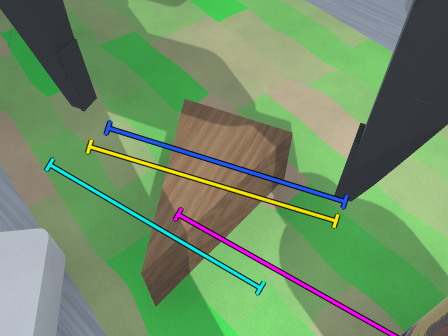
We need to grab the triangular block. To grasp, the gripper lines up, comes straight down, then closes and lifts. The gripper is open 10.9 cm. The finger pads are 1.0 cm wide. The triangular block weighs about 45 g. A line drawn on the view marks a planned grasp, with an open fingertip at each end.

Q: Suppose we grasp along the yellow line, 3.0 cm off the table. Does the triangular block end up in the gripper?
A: Yes.
